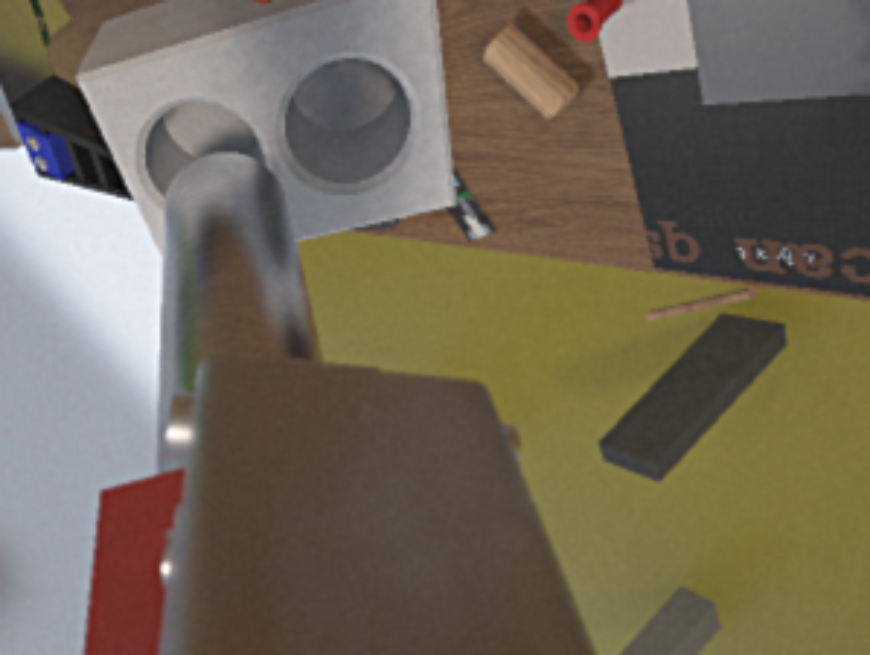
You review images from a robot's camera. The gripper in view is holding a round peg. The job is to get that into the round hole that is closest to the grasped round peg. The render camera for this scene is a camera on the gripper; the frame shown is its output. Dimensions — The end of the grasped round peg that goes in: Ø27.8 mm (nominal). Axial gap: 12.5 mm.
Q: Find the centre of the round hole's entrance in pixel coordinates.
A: [203, 166]

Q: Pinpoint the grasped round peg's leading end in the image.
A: [225, 210]

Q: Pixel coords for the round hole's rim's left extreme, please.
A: [143, 153]

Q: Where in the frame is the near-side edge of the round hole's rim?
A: [212, 107]

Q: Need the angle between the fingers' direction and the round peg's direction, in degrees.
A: 5 degrees

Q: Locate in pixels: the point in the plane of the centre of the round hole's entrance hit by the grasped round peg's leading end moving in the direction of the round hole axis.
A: [230, 181]

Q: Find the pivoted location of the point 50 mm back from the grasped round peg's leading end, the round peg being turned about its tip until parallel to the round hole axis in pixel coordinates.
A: [202, 361]

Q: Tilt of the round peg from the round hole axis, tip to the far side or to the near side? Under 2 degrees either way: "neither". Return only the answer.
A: Far side

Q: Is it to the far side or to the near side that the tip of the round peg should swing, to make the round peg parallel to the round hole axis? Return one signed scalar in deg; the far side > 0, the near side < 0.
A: -7

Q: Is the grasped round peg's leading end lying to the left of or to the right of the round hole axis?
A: Right

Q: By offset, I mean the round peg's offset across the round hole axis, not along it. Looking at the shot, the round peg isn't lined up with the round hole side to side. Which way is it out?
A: Right

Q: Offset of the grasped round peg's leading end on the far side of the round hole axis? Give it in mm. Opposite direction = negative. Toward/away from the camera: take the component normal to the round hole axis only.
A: 2

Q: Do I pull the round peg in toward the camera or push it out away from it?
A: Pull it in toward the camera, 2 mm.

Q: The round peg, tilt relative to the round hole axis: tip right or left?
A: Left

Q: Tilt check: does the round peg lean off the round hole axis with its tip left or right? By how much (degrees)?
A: Left, 6 degrees
